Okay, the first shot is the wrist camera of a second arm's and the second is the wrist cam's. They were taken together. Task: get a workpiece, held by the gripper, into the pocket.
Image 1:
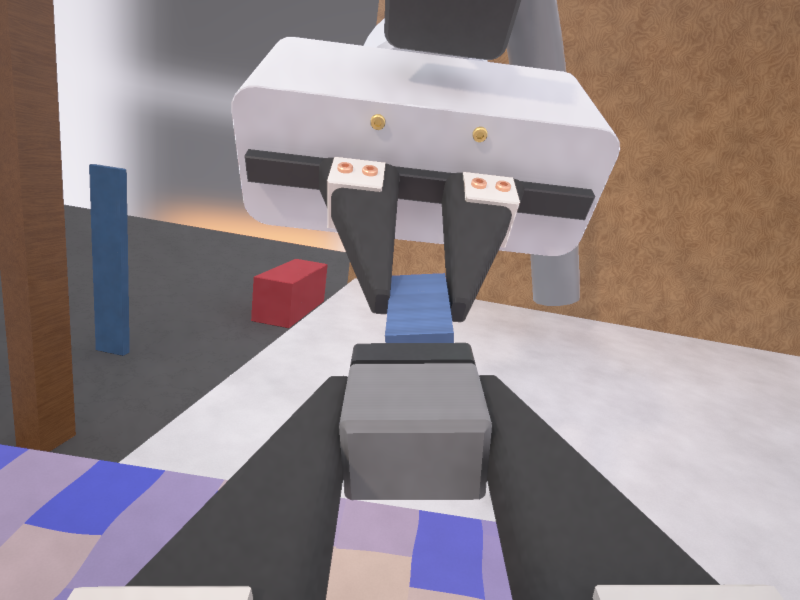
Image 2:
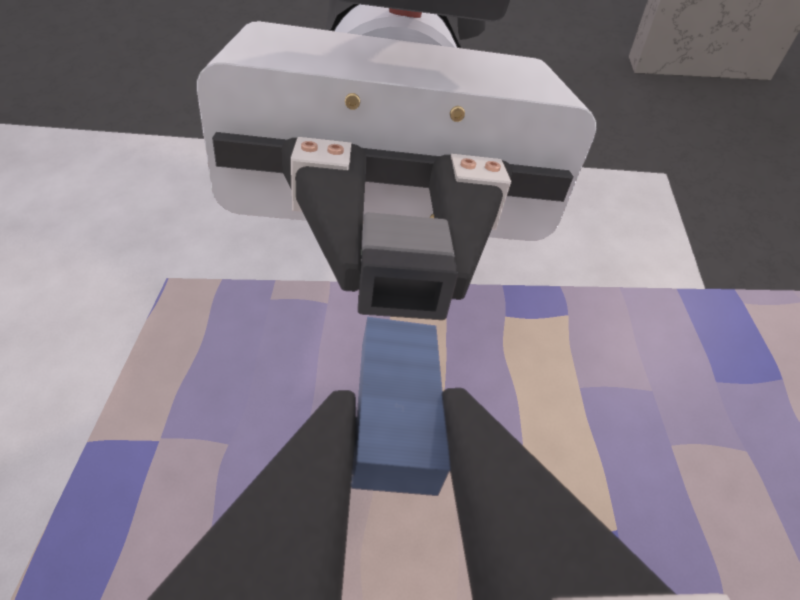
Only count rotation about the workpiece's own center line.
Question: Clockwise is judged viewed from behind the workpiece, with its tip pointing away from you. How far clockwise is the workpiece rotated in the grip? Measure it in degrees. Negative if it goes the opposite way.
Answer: 10
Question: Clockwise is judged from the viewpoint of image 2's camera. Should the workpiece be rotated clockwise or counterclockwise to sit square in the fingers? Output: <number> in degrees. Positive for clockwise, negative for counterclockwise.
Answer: -10
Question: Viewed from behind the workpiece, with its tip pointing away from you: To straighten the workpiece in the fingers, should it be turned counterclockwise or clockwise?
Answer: counterclockwise
